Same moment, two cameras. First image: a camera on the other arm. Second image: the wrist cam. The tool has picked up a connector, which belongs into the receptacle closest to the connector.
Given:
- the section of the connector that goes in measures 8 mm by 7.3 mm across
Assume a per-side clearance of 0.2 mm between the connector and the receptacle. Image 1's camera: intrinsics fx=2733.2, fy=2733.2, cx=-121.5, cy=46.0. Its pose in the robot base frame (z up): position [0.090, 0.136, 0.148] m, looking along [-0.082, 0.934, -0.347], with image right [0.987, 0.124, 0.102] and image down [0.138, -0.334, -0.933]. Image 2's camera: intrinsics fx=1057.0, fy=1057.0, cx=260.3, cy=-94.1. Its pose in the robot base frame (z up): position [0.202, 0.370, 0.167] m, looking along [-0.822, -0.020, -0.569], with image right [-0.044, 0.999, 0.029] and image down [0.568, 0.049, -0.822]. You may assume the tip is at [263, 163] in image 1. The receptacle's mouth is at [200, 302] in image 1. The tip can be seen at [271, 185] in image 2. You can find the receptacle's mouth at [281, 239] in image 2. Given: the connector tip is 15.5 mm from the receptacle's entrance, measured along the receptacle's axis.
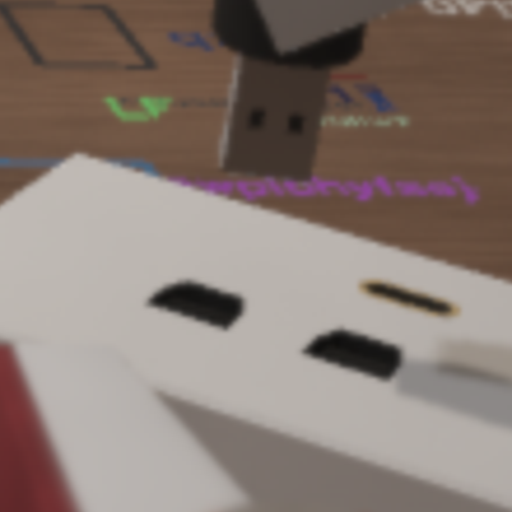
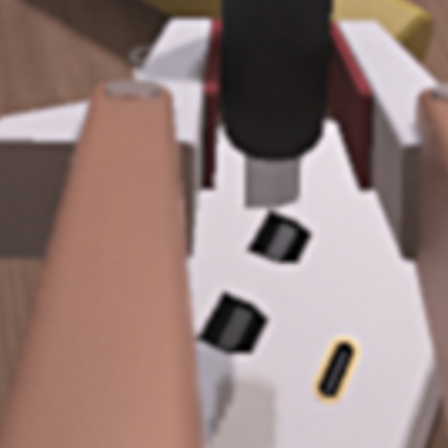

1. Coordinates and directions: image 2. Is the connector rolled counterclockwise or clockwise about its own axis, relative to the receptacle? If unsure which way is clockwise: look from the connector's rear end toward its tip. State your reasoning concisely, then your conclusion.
Across its tip, its midline runs from [244, 185] to [298, 185]
Matched to the receptacle, that would run from [247, 176] to [296, 194]
So it's rolled about 25° counterclockwise
Answer: Counterclockwise
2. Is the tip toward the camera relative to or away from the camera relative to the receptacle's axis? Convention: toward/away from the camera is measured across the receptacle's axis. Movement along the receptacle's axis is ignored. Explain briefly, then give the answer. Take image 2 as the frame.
Image 2: tip at [271, 185], receptacle at [281, 239]
Image 1: tip at [263, 163], receptacle at [200, 302]
Let g be the gap along the axis, d the offset away from image 2's camera, and s the offset to the right in image 2
s ≈ -1.8 mm
In image 2 it looks 6.7 mm out along the axis: 0.61 g + 0.79 d + 0.01 s = 6.7
In image 1 it looks 13.4 mm out along the axis: 0.91 g - 0.02 d + 0.42 s = 13.4
Solving: g = 15.5 mm, d = -3.4 mm
Answer: Toward
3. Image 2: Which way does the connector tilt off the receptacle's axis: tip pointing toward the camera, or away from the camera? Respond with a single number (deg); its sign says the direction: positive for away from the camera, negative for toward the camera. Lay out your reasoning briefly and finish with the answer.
If it were straight, the connector would be seen about 41° from end-on
It's seen about 40° from end-on
Its rear end leans 41 - 40 = 1° toward the camera, so its tip points away from the camera
Answer: 1
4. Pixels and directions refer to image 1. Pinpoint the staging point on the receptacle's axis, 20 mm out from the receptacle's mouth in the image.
[231, 105]
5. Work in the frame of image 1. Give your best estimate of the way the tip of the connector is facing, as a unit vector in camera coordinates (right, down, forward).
[-0.11, 0.92, 0.36]
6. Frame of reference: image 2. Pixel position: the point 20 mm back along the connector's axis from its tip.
[274, 78]
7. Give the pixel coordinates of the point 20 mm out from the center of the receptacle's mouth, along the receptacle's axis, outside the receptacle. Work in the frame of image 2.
[287, 143]
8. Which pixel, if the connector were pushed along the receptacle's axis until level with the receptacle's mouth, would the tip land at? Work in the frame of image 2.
[267, 258]
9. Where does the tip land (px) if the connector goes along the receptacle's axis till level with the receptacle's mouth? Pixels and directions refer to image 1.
[238, 316]
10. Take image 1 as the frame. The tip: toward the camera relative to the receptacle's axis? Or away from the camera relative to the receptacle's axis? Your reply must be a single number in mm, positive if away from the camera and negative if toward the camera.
-1.6
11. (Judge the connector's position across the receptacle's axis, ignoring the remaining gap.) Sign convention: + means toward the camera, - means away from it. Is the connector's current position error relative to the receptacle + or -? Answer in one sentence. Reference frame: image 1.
The error is +.
